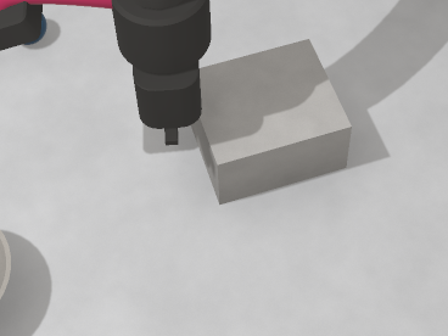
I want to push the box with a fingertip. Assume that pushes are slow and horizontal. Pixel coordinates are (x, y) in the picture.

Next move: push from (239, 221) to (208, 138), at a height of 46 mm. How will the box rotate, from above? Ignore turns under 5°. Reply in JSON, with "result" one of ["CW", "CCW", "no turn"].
{"result": "CW"}
